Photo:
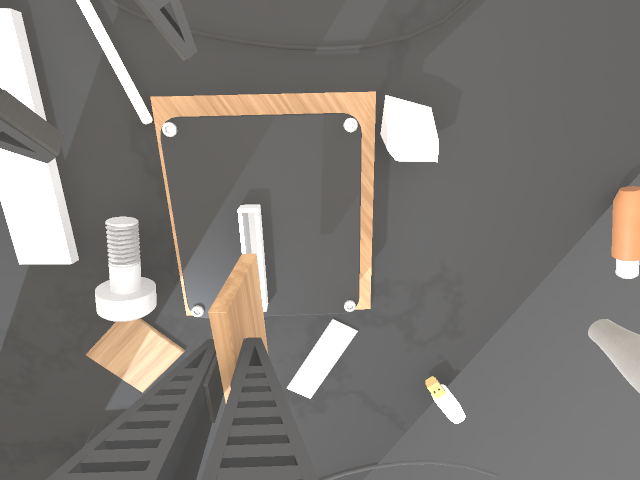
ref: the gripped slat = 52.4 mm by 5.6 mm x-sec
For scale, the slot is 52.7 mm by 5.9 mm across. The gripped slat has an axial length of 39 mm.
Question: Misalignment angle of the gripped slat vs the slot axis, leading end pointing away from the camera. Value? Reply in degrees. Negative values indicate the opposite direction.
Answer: -7

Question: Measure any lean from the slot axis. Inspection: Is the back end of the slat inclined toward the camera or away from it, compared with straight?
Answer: The back end is inclined 7° away from the camera.

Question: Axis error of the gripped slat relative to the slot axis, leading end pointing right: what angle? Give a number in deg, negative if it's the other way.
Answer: 3

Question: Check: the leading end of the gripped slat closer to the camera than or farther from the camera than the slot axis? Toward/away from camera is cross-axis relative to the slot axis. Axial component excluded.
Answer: farther
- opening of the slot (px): (252, 263)
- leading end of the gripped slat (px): (256, 309)
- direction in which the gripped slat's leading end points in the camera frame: [0.06, -0.41, 0.91]
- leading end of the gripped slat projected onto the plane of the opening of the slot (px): (265, 274)
